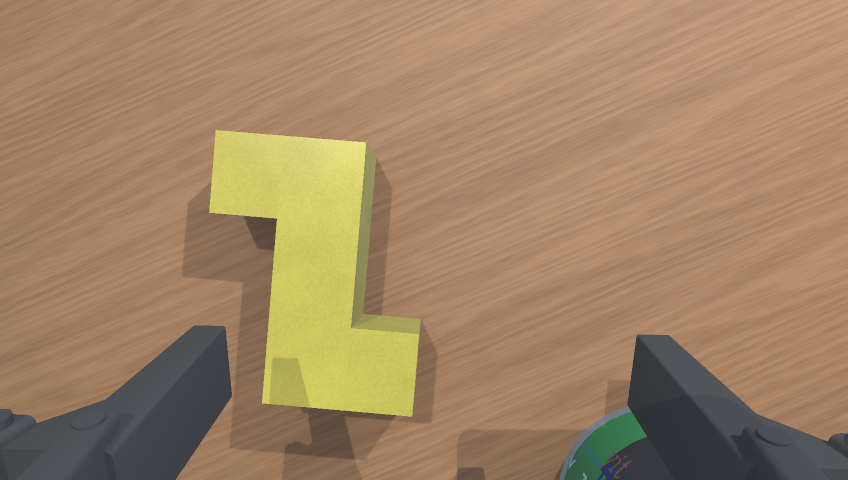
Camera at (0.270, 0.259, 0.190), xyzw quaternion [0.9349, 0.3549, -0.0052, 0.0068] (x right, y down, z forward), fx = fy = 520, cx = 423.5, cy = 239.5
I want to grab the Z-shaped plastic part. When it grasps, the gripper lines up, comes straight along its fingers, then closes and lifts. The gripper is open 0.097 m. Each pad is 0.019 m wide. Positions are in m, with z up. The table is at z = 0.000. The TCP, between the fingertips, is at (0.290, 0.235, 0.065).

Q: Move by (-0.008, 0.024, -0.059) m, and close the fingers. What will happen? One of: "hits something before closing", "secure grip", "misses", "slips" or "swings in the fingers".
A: hits something before closing
